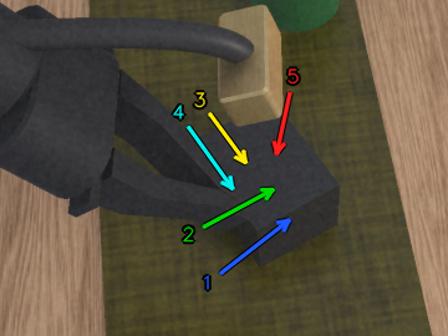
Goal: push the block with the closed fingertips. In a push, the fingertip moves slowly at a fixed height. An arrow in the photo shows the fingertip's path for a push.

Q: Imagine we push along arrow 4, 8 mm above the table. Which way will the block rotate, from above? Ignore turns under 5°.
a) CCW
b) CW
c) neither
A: a
